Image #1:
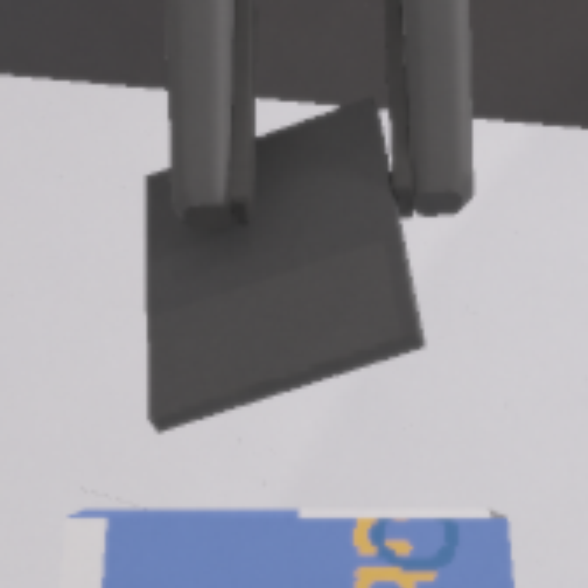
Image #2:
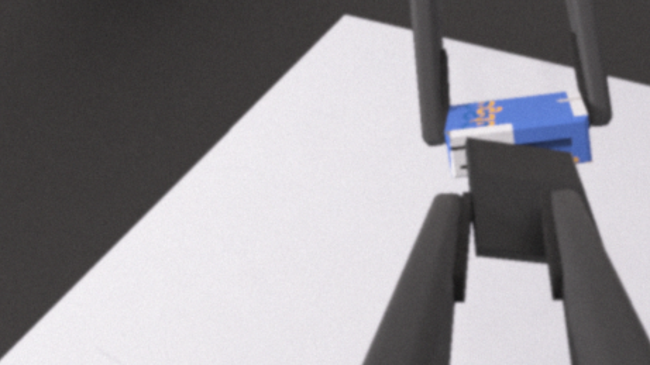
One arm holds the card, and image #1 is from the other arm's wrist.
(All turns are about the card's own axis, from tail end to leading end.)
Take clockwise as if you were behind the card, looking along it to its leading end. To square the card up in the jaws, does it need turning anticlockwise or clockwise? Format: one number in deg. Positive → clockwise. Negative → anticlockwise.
-15.6
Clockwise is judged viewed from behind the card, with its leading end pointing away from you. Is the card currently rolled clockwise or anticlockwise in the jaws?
clockwise
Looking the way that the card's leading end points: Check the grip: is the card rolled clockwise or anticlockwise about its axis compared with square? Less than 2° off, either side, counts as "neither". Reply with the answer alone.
clockwise
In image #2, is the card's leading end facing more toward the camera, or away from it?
away
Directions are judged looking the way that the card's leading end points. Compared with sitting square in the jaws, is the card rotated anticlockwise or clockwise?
clockwise
